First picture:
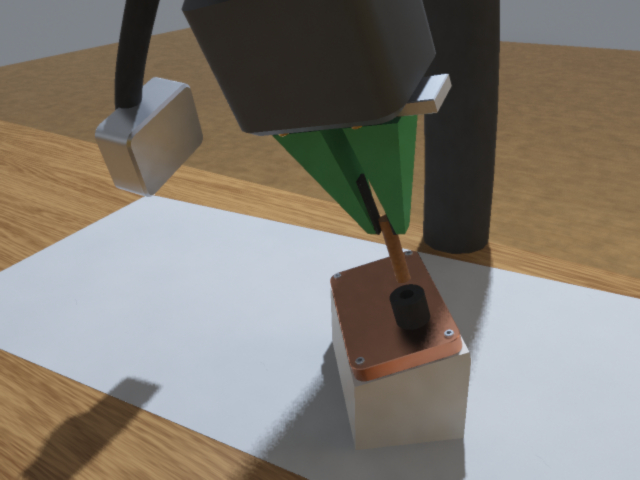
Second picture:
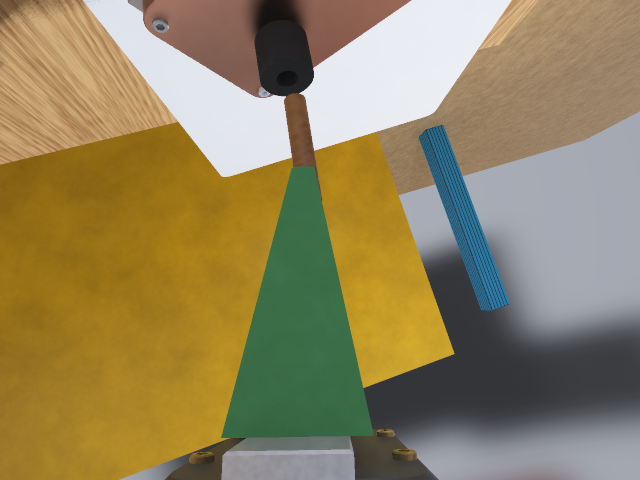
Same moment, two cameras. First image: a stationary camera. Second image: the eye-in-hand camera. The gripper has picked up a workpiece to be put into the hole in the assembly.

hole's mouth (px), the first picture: [406, 294]
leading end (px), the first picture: [403, 278]
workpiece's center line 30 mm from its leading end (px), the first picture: [389, 229]
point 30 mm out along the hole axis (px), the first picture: [393, 245]
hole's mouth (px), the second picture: [287, 78]
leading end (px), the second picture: [294, 100]
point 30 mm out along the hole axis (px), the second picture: [301, 157]
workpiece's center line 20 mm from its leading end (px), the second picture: [303, 153]
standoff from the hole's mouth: 9.0 mm
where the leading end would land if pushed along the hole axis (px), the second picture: [290, 78]
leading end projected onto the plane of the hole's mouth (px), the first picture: [407, 292]

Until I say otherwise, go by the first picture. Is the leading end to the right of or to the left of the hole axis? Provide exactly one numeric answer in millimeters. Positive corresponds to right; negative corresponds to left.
0.6

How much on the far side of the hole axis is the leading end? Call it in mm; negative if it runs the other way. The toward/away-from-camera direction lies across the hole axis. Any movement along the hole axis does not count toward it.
1.0

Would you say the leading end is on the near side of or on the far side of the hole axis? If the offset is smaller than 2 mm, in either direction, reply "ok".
ok
